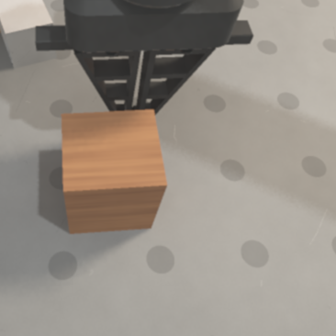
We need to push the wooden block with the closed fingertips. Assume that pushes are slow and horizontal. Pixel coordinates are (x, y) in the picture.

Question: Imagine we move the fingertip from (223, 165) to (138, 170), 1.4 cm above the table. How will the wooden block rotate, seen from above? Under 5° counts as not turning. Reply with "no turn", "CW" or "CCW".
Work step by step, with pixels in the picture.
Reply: In the picture, it goes mostly left.
The center of mass is at (109, 175). Projected to the push's height, it's at (108, 186).
The push's line passes above the center of mass.
Pushing left, above the center of mass, turns it counterclockwise.
Answer: CCW
